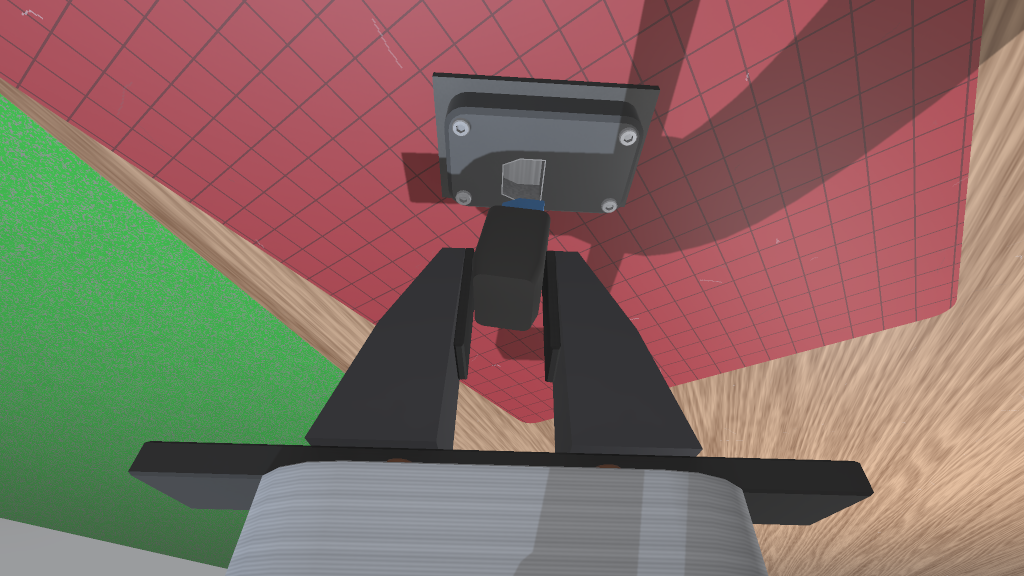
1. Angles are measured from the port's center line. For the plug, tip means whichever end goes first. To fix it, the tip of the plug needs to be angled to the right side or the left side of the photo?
It needs to be angled to the left side.

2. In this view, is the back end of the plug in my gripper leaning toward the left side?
Yes

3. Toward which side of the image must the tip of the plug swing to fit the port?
Left

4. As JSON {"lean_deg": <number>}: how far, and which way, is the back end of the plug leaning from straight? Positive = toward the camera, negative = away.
{"lean_deg": 5}

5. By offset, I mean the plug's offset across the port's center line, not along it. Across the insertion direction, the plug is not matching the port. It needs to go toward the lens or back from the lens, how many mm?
Toward the lens, 0.9 mm.

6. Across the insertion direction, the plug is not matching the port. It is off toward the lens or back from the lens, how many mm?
Back from the lens, 0.9 mm.

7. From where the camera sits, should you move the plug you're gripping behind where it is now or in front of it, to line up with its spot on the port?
In front
